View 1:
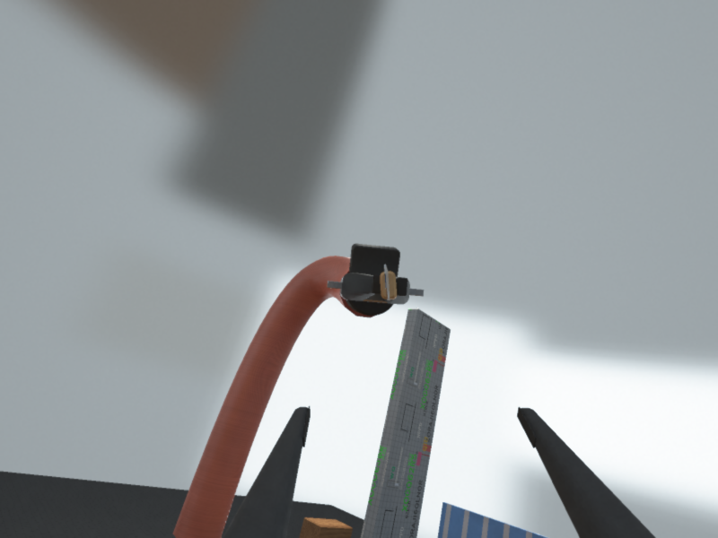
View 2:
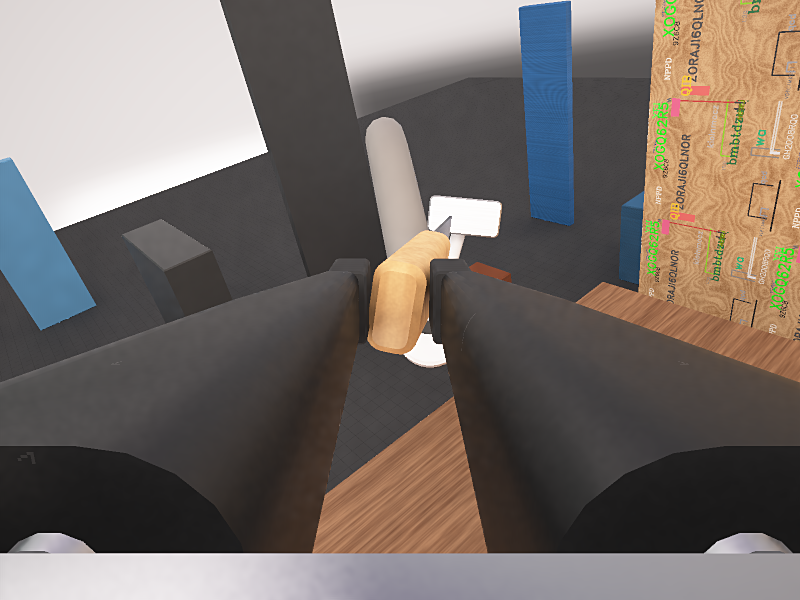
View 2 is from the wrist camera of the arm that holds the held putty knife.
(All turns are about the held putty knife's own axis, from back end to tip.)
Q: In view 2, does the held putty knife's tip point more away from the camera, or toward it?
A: Away
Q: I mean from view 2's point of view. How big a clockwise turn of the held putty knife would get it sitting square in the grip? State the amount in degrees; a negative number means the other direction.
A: -9
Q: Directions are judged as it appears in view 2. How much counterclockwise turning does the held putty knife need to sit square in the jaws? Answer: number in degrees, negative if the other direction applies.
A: 9
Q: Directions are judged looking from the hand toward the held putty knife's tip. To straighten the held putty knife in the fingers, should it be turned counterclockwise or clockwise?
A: Counterclockwise
